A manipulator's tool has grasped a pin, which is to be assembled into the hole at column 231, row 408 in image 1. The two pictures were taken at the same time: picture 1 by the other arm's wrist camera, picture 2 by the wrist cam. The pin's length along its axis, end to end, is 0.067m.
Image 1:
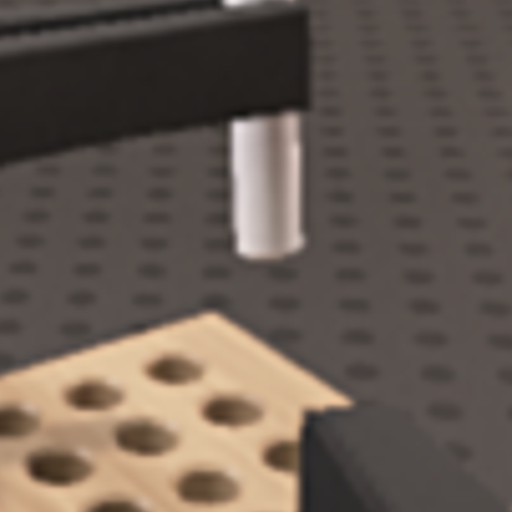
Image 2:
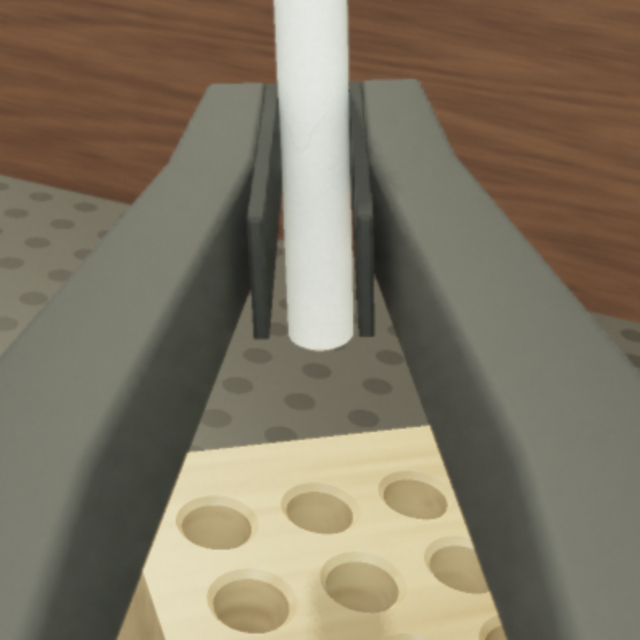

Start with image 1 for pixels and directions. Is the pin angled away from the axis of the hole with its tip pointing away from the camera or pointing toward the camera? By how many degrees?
toward, 7.9 deg

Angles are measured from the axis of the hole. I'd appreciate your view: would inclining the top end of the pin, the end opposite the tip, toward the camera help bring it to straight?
Yes

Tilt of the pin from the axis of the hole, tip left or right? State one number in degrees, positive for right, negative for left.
+5.5

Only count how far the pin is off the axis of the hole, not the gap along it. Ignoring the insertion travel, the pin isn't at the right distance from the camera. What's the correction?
Bring it closer to the camera.
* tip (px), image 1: (269, 250)
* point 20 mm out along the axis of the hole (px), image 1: (238, 291)
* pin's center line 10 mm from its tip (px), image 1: (266, 184)
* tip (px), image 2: (321, 334)
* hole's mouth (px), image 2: (320, 507)
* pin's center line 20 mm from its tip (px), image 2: (317, 205)
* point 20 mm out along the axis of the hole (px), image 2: (339, 385)
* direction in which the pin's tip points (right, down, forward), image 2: [0.03, 0.93, 0.36]
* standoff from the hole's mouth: 24.6 mm
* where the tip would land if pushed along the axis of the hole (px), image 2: (299, 482)
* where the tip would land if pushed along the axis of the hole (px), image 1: (259, 394)
